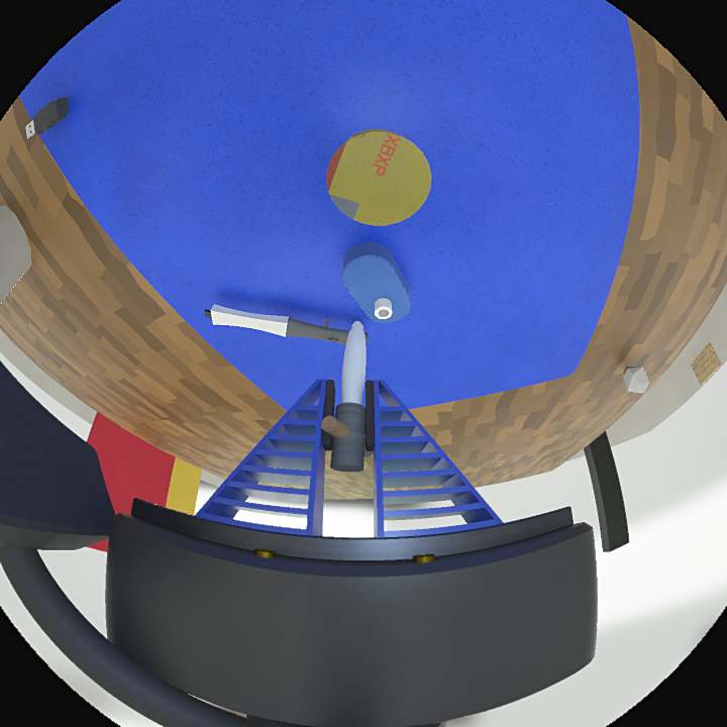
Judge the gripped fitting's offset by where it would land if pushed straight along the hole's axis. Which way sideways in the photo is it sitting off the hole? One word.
left
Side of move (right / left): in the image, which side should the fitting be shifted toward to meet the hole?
Right
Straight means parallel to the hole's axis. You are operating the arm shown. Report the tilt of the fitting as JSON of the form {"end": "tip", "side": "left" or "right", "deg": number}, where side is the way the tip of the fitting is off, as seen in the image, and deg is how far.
{"end": "tip", "side": "right", "deg": 2}
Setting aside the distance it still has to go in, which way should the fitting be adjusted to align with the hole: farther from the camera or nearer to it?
Farther
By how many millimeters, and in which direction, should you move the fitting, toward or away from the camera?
9.2 mm away from the camera
